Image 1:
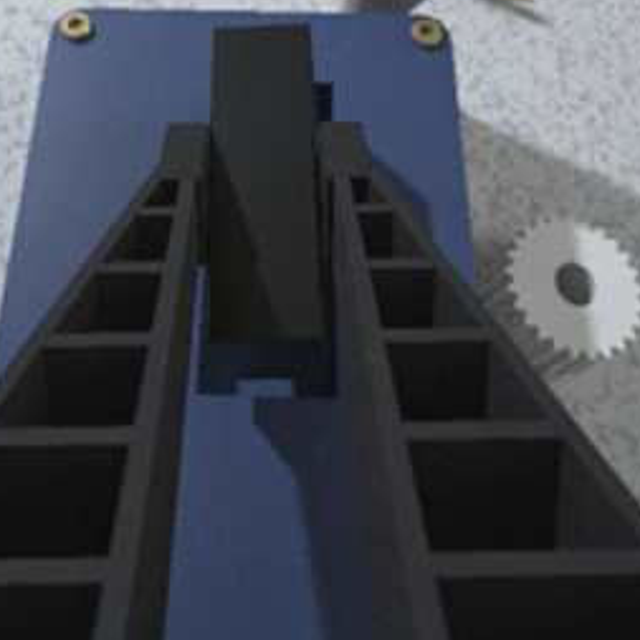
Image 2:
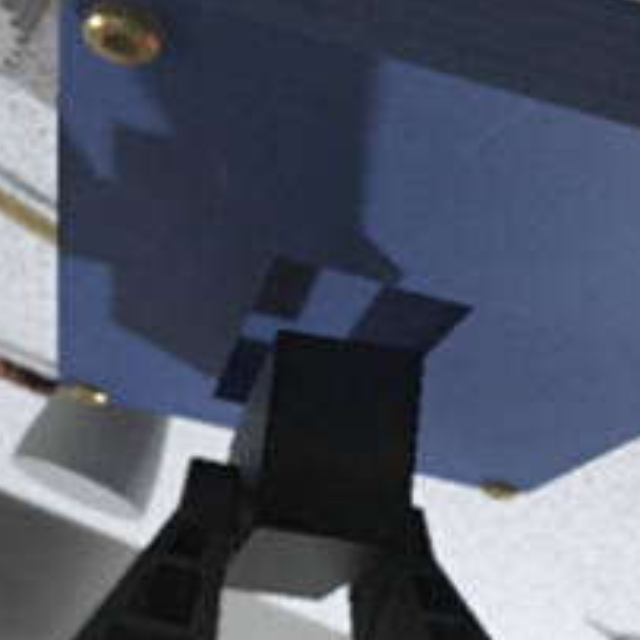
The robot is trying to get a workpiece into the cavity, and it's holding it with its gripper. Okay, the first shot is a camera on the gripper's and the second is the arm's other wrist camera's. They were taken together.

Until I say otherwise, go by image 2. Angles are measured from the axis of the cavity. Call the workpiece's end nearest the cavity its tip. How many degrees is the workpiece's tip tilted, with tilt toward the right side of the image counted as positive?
-4°
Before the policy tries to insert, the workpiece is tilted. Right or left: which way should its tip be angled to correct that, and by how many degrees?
Right, 4 degrees
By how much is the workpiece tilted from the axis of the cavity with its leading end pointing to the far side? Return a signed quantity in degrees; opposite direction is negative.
-1
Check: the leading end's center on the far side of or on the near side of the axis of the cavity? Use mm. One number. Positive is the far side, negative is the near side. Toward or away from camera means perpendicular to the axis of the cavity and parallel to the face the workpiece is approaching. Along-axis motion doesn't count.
-2.4
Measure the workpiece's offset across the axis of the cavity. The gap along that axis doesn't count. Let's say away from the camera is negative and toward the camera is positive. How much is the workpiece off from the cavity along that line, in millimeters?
+2.4 mm
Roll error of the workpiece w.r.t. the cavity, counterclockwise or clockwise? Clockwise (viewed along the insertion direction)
counterclockwise
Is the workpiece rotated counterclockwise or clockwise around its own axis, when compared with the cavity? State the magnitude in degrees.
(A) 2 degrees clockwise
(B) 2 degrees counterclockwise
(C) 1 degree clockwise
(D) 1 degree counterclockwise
B
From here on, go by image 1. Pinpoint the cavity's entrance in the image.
(271, 223)
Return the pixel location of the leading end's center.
(273, 221)
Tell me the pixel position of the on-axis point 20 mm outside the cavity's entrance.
(271, 177)
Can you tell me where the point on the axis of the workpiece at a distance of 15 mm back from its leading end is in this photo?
(266, 186)
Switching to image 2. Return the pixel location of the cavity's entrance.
(321, 359)
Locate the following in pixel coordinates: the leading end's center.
(312, 402)
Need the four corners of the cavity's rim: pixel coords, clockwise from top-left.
(276, 255), (475, 307), (352, 431), (210, 397)
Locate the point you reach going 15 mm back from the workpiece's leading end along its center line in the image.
(299, 513)
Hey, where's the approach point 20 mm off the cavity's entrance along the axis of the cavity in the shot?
(293, 501)
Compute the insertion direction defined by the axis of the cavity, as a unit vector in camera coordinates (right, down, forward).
[0.19, -0.93, 0.33]
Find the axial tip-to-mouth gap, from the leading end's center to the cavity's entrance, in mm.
6.9
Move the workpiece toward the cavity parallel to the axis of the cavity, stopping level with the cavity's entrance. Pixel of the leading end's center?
(322, 354)
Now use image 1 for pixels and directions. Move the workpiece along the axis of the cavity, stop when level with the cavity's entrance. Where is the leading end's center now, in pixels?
(273, 235)
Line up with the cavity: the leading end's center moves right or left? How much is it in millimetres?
0.4 mm left
